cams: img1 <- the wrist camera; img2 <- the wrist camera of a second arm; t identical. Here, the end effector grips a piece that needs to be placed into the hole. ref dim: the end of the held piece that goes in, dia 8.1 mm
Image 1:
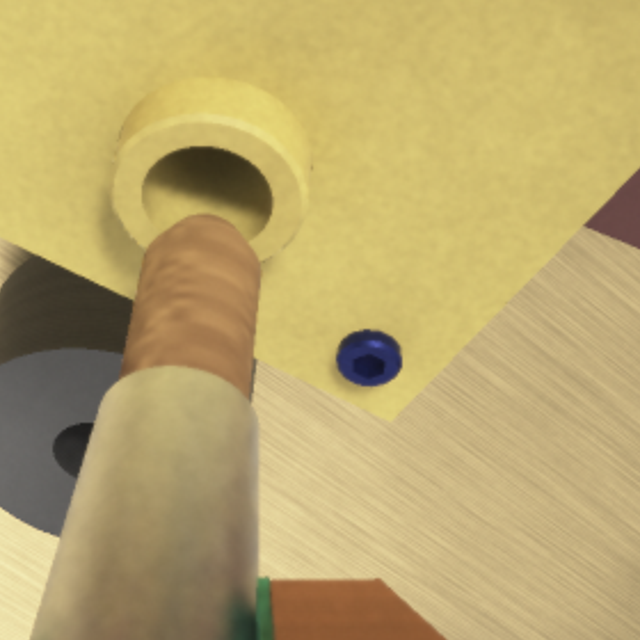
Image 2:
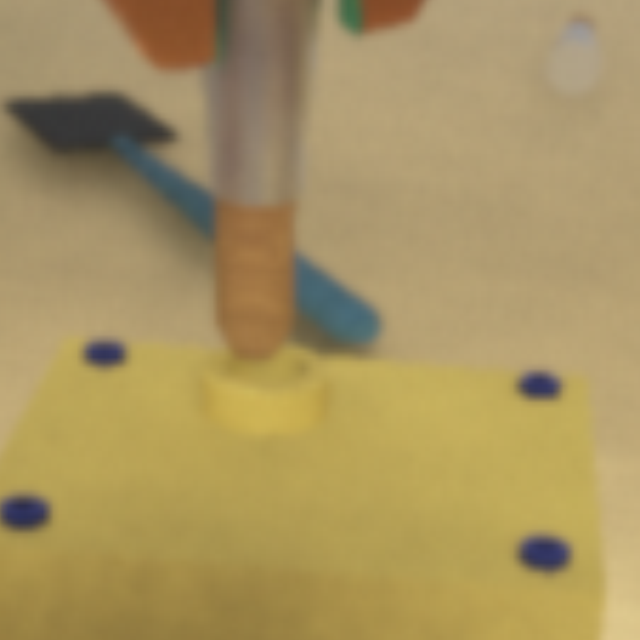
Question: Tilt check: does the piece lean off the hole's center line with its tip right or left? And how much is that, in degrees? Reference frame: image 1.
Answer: 1 degree left

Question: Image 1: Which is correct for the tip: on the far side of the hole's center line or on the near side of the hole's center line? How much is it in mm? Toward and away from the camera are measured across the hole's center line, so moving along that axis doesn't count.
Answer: 3.5 mm to the far side

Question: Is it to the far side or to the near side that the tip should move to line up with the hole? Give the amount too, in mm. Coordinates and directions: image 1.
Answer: 3.5 mm to the near side
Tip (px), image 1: [205, 242]
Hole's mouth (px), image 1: [206, 199]
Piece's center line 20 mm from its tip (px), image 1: [173, 456]
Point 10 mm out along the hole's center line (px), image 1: [189, 298]
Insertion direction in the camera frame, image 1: [0.13, -0.64, 0.76]
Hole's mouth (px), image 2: [266, 365]
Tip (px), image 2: [254, 351]
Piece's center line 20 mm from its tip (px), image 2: [256, 164]
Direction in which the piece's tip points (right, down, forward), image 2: [-0.04, 0.86, 0.51]
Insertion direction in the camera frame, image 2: [-0.05, 0.87, 0.49]
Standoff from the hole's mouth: 0.2 mm
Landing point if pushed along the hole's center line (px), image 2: [254, 353]
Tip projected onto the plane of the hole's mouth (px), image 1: [206, 240]
